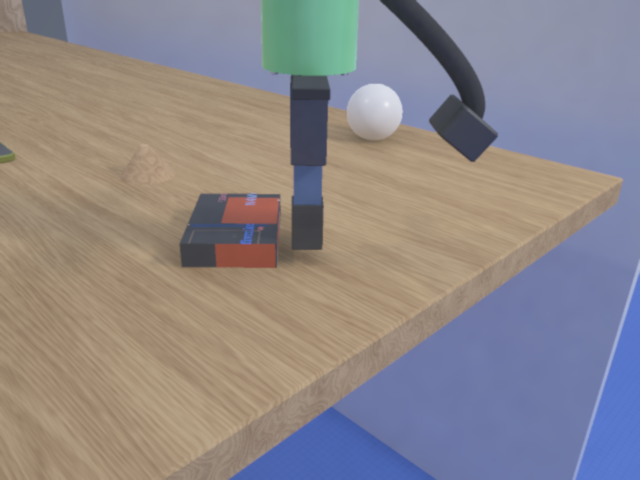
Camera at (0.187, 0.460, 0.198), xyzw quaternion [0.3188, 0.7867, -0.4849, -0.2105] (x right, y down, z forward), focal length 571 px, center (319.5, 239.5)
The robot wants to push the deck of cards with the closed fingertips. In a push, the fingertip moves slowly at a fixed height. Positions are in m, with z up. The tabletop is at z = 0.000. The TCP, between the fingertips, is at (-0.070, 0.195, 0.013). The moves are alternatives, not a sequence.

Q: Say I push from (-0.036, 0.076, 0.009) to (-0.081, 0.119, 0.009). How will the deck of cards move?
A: It slides, and turns clockwise by about 45° (seen from above).

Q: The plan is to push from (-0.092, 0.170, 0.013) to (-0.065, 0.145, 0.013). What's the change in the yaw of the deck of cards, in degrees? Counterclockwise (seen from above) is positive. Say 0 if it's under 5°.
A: 0

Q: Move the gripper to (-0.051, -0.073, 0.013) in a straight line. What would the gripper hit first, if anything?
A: The deck of cards

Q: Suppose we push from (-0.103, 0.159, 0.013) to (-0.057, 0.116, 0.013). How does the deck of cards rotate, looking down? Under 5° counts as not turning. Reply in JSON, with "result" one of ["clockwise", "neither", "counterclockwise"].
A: {"result": "counterclockwise"}

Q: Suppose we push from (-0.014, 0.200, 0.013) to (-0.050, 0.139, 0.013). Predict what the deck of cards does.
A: It slides along with almost no turn.

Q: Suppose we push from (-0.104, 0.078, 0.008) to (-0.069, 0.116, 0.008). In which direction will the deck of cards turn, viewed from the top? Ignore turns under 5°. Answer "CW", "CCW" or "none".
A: none

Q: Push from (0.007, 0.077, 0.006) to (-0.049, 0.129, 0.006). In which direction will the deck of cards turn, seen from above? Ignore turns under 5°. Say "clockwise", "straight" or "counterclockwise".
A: straight

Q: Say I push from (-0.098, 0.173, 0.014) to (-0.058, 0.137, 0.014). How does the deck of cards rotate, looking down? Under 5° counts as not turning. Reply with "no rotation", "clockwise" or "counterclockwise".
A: no rotation

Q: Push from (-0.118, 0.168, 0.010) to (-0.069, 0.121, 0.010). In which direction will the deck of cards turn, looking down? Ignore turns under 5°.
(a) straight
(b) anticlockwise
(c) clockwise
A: b

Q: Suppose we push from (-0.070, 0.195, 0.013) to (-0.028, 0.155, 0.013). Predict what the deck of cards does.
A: It slides, and turns clockwise by about 35° (seen from above).

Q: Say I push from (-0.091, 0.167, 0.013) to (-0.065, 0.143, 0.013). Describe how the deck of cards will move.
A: It slides along with almost no turn.
